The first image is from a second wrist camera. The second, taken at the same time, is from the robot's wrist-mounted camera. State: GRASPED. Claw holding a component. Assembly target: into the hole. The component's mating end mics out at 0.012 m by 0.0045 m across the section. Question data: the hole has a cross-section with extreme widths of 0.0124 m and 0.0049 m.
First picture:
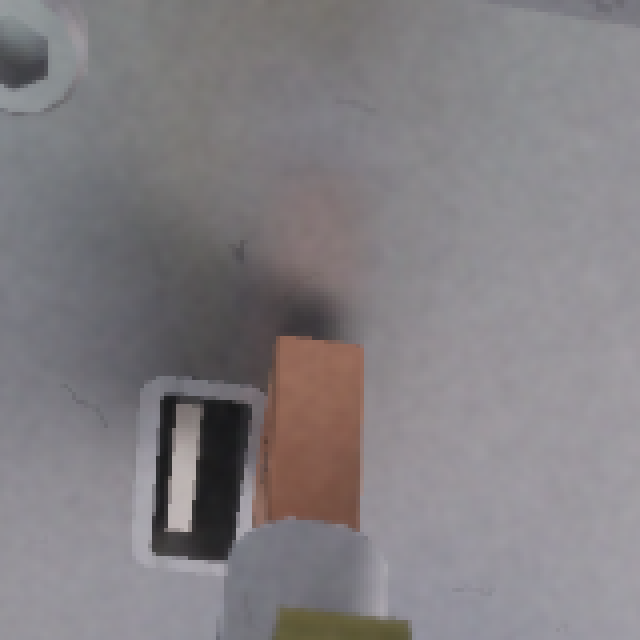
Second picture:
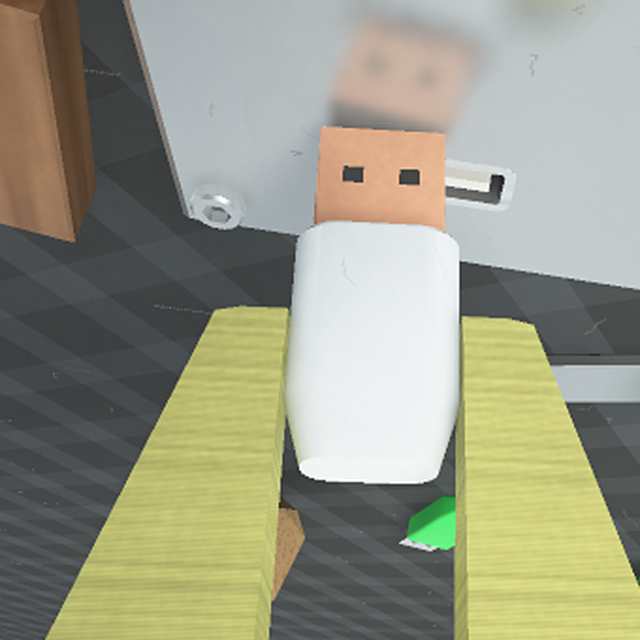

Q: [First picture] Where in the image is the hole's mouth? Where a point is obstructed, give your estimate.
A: (198, 482)
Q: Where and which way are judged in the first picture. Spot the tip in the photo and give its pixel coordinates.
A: (306, 417)
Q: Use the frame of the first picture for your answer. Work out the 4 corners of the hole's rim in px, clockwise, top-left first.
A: (161, 391), (253, 402), (232, 563), (150, 554)
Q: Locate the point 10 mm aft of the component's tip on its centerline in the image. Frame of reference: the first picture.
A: (299, 572)
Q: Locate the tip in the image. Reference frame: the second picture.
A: (382, 143)
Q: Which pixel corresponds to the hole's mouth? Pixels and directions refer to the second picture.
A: (443, 181)
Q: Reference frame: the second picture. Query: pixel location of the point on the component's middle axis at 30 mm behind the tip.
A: (371, 424)
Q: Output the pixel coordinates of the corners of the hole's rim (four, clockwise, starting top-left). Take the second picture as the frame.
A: (385, 156), (506, 175), (498, 205), (384, 187)
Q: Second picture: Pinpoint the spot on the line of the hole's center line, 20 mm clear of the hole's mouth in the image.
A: (415, 348)
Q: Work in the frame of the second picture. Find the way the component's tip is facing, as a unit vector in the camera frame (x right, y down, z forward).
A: [0.02, -0.91, 0.41]
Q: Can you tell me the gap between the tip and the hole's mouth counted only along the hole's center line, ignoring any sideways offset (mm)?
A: 0.9 mm
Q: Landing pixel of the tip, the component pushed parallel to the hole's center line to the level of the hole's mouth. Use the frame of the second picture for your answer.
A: (384, 136)
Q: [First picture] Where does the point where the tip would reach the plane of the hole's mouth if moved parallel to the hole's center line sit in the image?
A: (306, 405)
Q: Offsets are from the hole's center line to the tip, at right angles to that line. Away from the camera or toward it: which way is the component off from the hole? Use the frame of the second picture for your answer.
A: toward
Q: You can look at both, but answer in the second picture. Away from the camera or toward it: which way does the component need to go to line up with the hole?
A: away
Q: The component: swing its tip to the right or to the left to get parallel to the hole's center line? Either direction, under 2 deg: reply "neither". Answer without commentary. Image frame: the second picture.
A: right
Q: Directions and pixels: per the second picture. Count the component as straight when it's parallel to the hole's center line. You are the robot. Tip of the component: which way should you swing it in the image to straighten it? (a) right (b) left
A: a
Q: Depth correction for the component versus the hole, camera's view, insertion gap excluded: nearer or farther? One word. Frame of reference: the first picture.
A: farther
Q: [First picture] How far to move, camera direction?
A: 6.1 mm away from the camera.
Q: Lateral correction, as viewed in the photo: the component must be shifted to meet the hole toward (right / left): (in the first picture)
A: Left
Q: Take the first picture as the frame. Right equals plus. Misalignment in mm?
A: 5.7 mm
